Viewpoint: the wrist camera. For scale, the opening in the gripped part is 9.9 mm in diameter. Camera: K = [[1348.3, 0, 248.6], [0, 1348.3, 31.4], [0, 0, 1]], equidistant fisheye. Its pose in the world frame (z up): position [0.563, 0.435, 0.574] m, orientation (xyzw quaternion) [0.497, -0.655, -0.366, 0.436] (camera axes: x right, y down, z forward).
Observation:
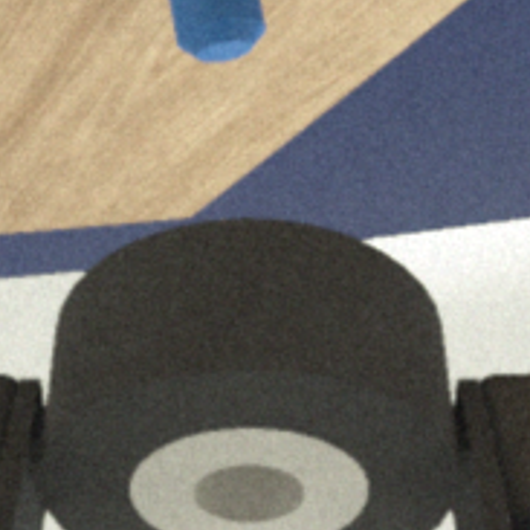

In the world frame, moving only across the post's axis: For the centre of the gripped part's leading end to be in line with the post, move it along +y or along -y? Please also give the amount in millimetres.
-y, 3.3 mm
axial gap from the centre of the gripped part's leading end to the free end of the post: 29.2 mm
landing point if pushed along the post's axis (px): (196, 64)
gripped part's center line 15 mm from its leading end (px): (249, 474)
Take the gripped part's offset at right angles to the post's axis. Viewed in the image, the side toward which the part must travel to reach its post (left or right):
Right
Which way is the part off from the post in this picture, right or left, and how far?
Left, 3.1 mm
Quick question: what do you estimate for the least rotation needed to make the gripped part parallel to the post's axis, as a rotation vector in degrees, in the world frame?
[6, -32, 1]
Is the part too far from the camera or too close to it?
Too far from the camera, by 2.0 mm.
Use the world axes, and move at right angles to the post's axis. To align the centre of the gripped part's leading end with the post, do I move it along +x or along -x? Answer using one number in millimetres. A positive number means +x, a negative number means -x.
1.8
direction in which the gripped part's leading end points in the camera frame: [0.00, -0.63, 0.78]
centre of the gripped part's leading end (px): (249, 344)
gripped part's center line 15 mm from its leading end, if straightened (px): (278, 495)
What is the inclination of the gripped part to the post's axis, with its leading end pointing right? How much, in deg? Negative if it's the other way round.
8
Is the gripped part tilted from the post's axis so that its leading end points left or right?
right
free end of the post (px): (224, 52)
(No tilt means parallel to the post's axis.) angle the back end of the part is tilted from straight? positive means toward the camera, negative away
+31°
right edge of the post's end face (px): (252, 46)
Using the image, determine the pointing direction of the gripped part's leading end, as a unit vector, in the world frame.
[-0.52, -0.11, -0.85]
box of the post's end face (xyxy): [196, 41, 252, 62]
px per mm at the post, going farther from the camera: 3.4
